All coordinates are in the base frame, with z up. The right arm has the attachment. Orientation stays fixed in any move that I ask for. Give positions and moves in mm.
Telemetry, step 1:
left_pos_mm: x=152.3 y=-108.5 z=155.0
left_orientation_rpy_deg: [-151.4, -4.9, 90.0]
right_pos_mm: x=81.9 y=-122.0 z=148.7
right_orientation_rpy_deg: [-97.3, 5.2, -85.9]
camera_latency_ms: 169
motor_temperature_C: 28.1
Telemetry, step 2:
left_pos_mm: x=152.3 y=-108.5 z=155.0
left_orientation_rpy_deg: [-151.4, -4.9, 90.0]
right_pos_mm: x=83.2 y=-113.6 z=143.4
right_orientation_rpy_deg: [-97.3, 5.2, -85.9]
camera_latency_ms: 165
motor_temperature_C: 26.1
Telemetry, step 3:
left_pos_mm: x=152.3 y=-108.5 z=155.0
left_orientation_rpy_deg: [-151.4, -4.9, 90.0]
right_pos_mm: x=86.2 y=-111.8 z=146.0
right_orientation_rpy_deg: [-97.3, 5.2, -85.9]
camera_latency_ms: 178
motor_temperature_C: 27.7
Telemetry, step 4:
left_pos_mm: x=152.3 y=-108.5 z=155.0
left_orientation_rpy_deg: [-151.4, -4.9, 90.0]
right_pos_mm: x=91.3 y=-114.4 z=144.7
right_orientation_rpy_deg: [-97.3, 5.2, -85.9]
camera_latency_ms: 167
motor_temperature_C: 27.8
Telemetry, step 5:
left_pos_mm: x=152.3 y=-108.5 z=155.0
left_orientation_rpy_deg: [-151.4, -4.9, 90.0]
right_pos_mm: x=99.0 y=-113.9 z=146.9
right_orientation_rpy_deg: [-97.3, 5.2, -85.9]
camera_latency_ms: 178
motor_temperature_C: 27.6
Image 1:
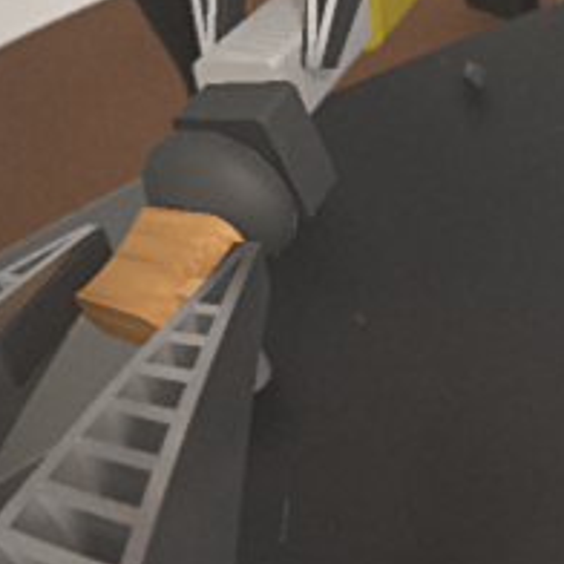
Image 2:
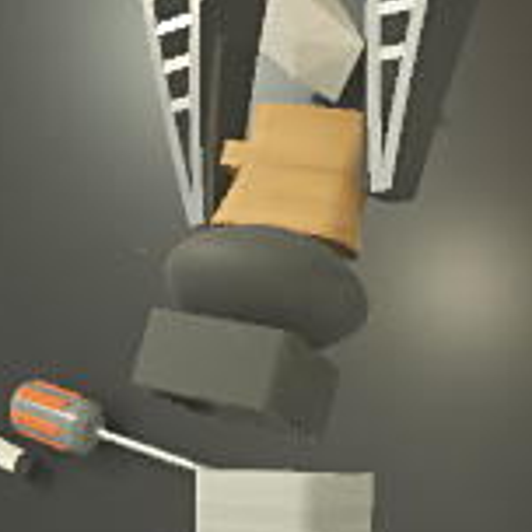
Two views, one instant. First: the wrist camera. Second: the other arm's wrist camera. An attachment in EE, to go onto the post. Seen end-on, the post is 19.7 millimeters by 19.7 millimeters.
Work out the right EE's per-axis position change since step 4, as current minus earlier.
x=7.7 y=0.5 z=2.2
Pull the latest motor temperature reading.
27.6 C
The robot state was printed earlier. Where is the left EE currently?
x=152.3 y=-108.5 z=155.0
